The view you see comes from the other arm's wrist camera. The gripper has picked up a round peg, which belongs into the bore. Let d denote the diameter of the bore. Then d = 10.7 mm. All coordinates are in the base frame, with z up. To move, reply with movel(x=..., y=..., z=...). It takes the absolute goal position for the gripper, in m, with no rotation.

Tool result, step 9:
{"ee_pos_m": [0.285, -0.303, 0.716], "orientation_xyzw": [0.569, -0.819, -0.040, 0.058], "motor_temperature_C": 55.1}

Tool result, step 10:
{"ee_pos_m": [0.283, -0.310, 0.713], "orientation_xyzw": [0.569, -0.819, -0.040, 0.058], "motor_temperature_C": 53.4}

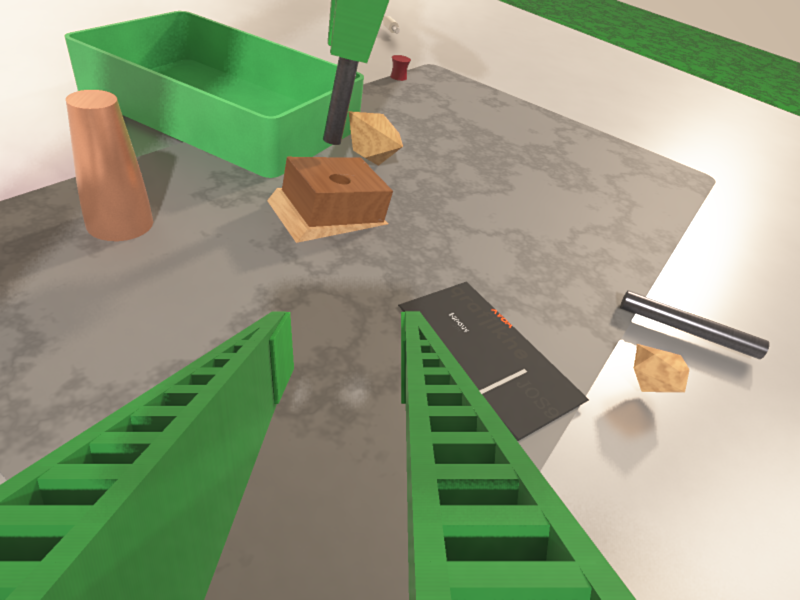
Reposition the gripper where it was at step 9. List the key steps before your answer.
Now at [0.283, -0.310, 0.713]
Move by [0.002, 0.007, 0.003]
x: 0.283 + 0.002 = 0.285
y: -0.310 + 0.007 = -0.303
z: 0.713 + 0.003 = 0.716
So: movel(x=0.285, y=-0.303, z=0.716)
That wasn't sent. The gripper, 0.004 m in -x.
movel(x=0.279, y=-0.310, z=0.713)
